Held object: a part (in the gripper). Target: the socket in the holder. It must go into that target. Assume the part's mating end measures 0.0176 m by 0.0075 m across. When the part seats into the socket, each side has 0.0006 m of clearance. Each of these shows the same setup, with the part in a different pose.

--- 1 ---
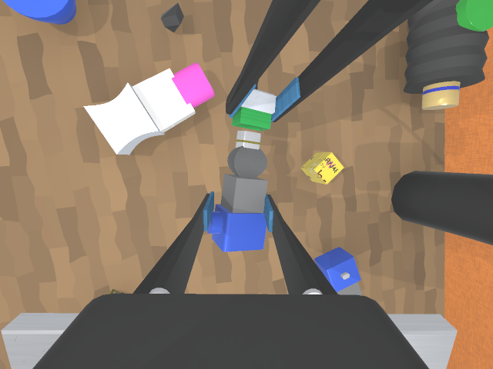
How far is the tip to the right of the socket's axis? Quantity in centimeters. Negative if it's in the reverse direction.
0.04
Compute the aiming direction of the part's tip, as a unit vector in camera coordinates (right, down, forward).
[0.13, -0.99, -0.12]
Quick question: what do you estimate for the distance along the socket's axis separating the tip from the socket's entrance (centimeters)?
0.41 cm

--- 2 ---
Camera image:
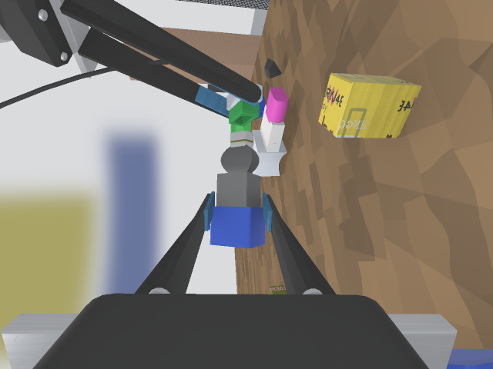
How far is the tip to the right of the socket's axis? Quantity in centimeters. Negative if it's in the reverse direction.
-0.18
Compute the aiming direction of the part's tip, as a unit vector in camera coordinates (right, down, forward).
[0.02, -0.99, 0.11]
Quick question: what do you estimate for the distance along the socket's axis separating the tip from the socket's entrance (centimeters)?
1.01 cm

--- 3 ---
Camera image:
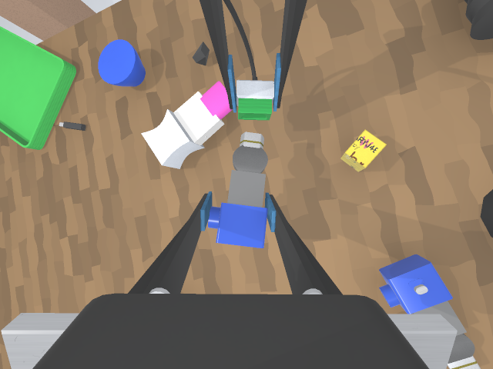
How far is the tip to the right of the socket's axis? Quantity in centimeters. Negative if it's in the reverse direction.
-0.08
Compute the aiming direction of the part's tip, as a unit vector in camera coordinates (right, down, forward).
[0.12, -0.98, 0.16]
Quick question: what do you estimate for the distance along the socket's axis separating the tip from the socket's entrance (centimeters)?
1.15 cm

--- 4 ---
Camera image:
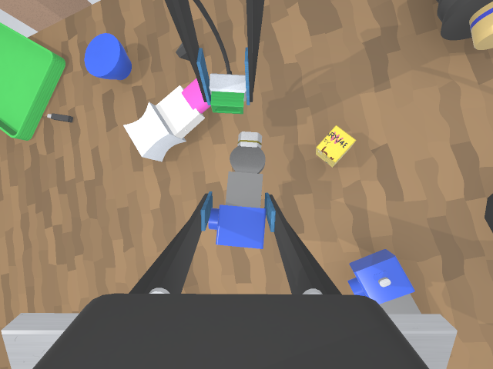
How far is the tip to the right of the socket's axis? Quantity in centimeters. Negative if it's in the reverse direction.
1.74
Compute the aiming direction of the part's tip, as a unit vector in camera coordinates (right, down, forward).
[0.08, -0.99, 0.11]
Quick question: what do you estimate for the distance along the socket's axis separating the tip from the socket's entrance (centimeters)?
1.75 cm

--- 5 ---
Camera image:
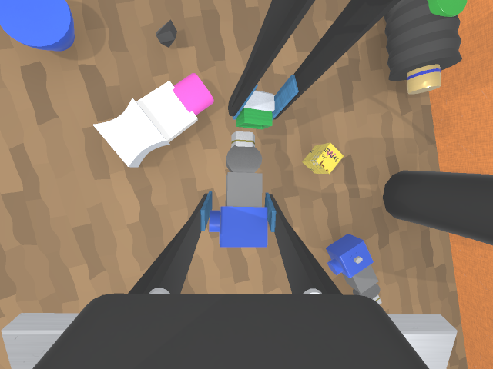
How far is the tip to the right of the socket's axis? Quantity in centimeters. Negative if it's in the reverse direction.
-0.77
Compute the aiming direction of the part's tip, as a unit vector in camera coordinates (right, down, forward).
[0.02, -0.99, 0.11]
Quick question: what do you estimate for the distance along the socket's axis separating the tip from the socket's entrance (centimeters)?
0.54 cm

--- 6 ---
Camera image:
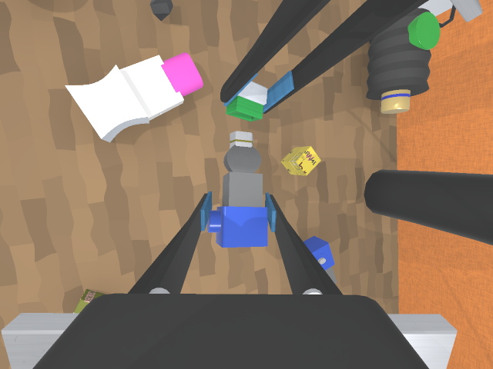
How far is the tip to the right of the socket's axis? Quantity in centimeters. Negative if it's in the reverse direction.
0.01
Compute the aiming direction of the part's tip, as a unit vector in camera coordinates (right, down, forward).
[0.02, -0.99, 0.11]
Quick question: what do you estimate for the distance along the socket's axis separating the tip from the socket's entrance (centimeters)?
1.22 cm

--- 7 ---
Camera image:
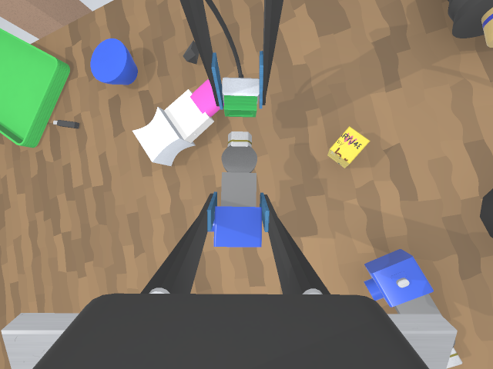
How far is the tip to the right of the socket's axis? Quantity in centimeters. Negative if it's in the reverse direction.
0.00
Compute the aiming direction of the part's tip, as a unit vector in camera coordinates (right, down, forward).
[0.02, -0.99, 0.11]
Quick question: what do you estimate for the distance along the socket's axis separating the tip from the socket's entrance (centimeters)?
1.49 cm

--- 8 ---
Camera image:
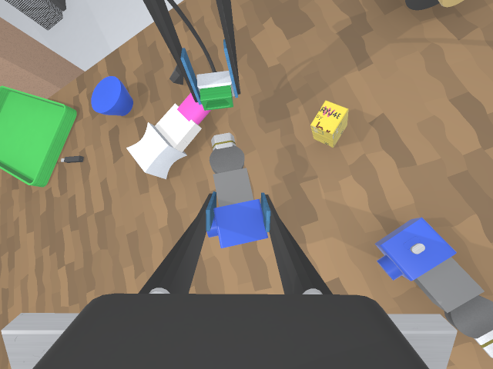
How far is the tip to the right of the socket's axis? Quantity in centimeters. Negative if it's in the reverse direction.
0.18
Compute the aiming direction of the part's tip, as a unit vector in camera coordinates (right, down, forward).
[-0.21, -0.96, 0.20]
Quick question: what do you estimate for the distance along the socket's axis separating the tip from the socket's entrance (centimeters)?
2.64 cm
